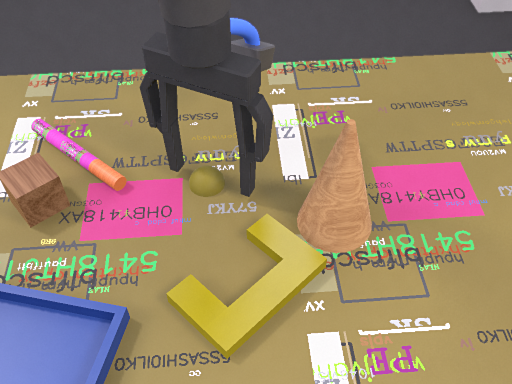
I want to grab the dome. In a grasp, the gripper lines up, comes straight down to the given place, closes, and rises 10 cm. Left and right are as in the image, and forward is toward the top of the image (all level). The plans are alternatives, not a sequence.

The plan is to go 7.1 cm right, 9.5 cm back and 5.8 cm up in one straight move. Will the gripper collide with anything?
No

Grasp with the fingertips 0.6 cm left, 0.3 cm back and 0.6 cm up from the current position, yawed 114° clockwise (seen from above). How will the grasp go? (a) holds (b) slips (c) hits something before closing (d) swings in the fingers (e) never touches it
b

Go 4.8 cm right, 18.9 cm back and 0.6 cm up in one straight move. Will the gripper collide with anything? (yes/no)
yes

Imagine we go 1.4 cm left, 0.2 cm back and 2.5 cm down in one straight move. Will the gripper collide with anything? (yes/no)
yes

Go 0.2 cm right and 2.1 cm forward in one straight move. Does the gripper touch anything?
No

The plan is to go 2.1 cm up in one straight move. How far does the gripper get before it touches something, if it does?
All the way
